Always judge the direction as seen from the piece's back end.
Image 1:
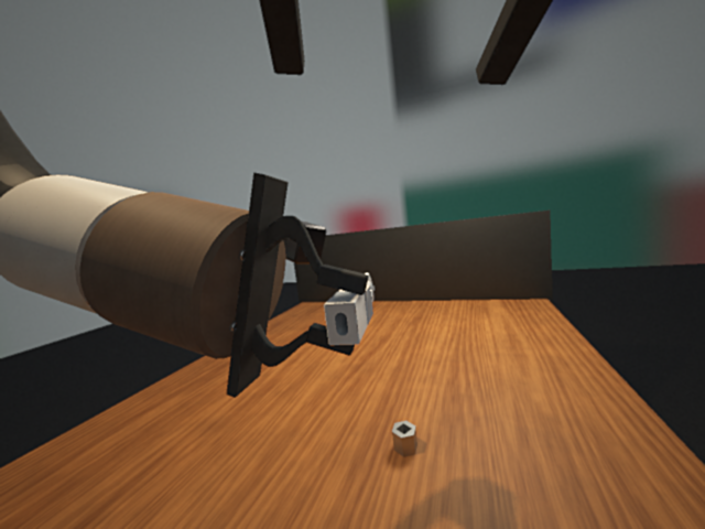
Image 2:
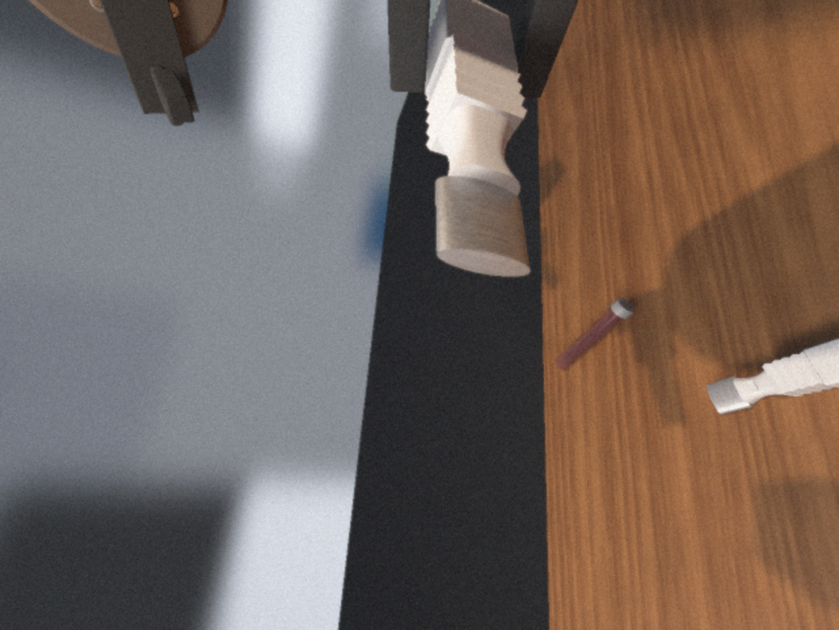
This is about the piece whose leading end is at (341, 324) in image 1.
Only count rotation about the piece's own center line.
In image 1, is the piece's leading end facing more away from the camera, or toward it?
toward

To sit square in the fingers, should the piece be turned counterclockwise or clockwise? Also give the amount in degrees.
counterclockwise, 18 deg

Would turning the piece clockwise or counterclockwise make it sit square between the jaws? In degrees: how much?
counterclockwise, 18 deg
